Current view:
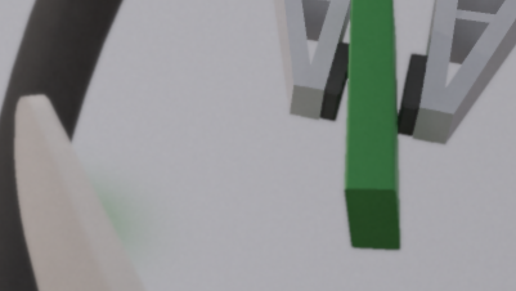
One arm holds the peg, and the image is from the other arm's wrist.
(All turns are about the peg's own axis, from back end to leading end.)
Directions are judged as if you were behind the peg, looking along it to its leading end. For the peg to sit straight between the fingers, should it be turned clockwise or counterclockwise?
Counterclockwise
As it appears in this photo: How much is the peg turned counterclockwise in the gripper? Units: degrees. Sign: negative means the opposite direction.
11
